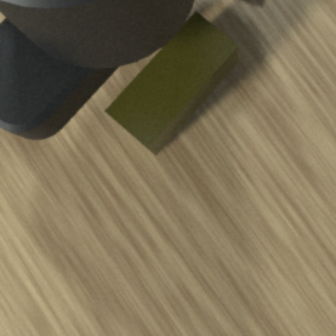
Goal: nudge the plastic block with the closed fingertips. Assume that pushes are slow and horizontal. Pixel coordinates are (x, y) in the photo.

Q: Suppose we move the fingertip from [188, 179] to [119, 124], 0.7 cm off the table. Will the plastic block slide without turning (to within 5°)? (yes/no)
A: no
